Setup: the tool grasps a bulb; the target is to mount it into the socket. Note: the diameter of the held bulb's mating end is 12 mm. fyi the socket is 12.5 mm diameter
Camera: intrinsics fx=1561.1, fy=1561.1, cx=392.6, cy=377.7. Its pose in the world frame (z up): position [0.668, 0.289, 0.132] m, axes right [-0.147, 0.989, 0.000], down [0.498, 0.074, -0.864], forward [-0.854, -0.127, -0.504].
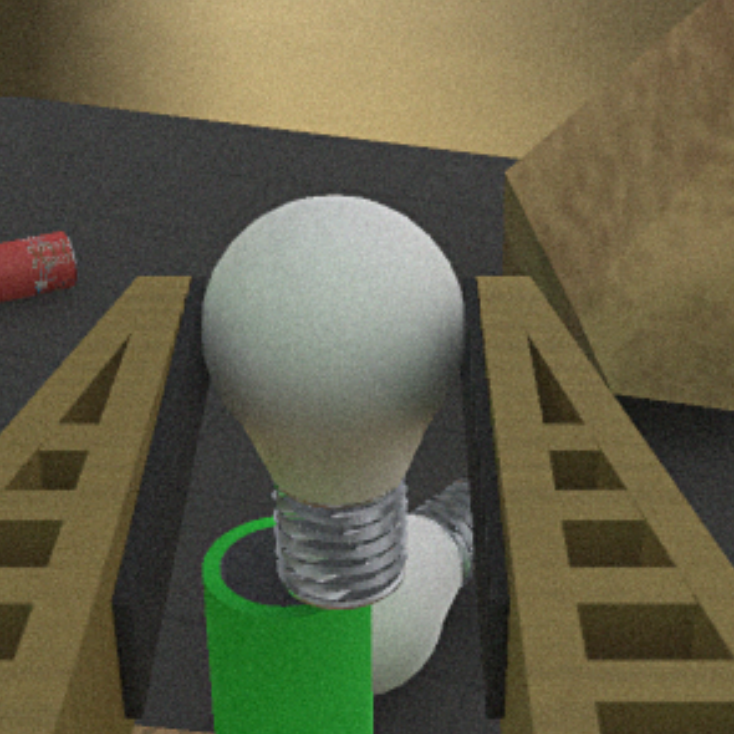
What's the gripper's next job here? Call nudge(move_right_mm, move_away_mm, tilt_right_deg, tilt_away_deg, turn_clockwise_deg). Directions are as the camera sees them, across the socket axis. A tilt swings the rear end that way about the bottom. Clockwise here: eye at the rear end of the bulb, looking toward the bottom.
nudge(-5.1, 3.4, 1, 2, 0)
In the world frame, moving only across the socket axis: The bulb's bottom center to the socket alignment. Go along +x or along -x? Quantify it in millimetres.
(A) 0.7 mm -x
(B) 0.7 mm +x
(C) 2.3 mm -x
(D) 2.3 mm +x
C
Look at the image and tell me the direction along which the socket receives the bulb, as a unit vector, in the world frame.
[0.00, 0.00, -1.00]
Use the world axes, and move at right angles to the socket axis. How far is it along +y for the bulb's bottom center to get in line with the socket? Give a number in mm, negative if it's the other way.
-5.7
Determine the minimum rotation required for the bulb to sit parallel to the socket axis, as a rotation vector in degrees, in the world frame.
[0, -2, 0]
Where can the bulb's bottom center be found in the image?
(342, 570)
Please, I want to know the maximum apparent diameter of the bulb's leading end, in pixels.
126 px
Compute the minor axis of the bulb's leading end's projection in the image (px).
80 px
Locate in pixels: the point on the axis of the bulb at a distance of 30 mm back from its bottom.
(332, 280)
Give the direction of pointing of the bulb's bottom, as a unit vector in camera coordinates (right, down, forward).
[0.01, 0.84, 0.54]
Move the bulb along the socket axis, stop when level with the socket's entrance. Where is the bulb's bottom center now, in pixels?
(343, 584)
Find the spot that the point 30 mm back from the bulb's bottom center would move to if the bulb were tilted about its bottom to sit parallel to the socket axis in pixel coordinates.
(336, 274)
